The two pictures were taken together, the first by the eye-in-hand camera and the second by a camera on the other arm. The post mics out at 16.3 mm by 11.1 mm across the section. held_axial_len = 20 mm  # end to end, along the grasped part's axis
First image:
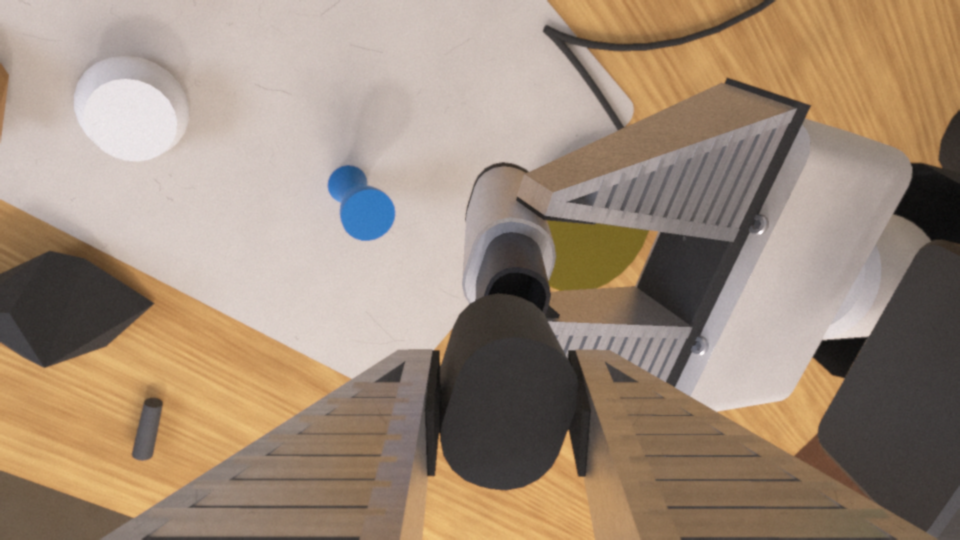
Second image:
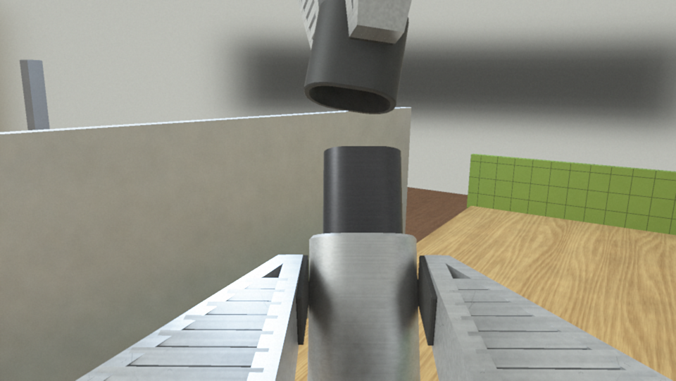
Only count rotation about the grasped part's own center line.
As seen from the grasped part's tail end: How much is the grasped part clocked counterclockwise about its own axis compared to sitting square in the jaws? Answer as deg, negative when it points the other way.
-17
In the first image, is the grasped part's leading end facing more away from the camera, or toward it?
away
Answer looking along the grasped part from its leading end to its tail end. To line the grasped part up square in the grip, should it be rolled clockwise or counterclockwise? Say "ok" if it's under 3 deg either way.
clockwise
